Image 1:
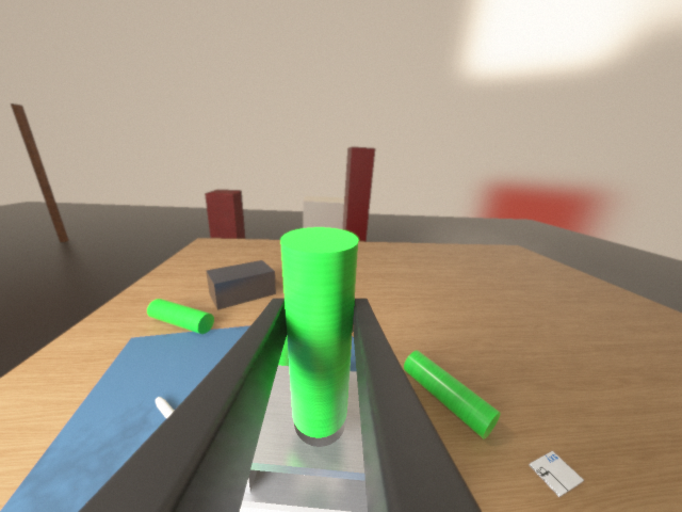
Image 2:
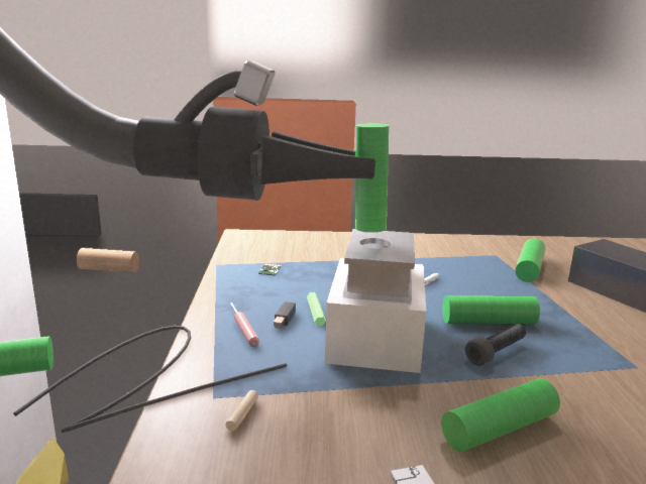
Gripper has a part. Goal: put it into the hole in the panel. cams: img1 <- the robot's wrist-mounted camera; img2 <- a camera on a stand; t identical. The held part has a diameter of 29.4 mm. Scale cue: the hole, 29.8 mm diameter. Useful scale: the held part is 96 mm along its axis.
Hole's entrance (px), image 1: (320, 419)
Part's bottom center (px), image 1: (319, 408)
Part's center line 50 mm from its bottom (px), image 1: (319, 334)
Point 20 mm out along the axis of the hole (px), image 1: (321, 393)
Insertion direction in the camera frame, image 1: [-0.06, 0.93, 0.36]
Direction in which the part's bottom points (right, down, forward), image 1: [-0.03, 0.92, 0.40]
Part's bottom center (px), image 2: (370, 228)
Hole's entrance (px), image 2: (375, 243)
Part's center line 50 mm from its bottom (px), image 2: (371, 176)
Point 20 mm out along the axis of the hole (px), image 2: (376, 223)
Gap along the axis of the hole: 14.7 mm
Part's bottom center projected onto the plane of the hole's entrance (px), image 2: (370, 242)
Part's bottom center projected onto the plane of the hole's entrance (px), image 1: (319, 427)
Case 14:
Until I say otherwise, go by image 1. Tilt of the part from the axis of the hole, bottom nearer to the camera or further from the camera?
Further
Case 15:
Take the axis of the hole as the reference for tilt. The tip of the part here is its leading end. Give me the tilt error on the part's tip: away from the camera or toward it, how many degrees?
Away from the camera, 2°
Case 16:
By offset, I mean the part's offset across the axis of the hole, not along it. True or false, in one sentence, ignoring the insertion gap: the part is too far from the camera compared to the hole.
False, it is not too far from the camera.
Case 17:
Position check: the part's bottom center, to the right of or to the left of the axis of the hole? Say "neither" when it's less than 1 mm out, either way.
neither
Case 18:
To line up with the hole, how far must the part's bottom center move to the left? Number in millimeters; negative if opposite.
-0.4
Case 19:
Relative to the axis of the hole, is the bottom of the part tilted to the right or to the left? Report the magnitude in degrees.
Right, 2°
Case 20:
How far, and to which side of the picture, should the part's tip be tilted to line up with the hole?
2° to the left
